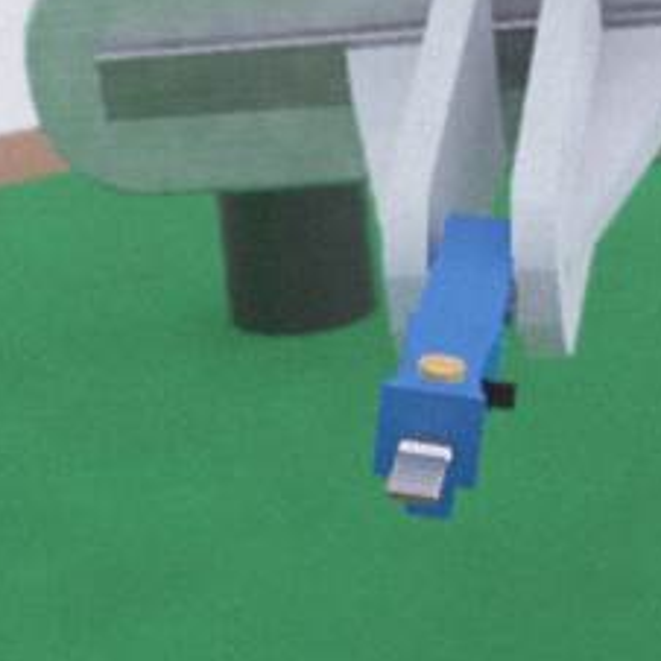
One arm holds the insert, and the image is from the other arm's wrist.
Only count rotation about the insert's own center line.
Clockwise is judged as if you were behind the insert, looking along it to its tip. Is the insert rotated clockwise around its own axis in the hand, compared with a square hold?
no
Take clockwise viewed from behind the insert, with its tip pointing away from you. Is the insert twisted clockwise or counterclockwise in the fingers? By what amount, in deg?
12° counterclockwise
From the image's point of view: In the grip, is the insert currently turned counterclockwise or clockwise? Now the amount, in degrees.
12° clockwise
